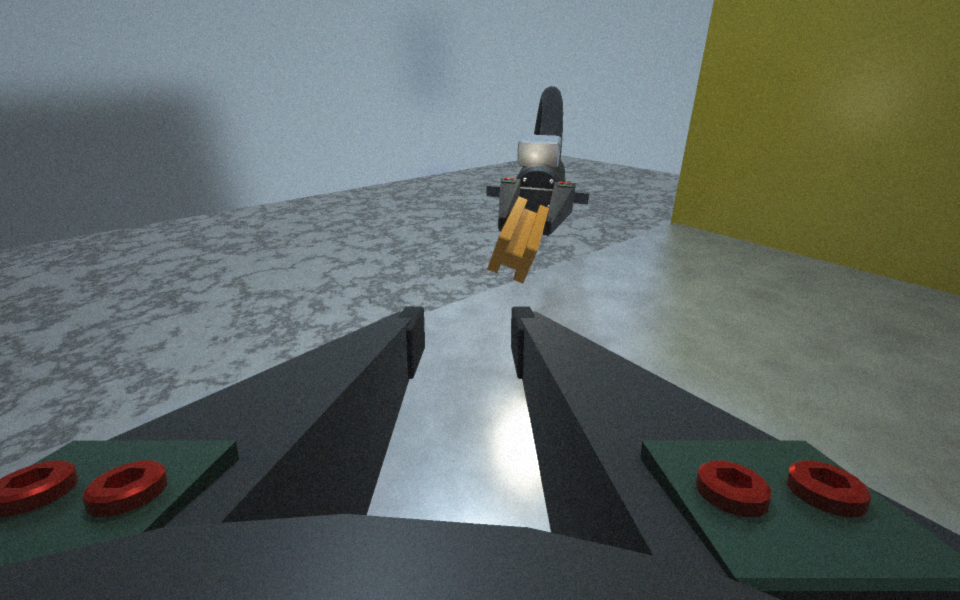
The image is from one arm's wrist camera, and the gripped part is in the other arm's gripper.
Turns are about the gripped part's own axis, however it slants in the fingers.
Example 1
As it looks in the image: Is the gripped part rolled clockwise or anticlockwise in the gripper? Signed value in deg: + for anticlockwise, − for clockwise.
-17
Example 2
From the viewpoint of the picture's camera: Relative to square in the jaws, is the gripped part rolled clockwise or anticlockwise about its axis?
clockwise
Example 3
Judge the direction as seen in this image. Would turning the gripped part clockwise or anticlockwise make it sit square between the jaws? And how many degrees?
17° anticlockwise
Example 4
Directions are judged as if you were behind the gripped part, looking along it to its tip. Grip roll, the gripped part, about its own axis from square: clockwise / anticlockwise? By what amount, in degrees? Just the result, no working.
17° anticlockwise
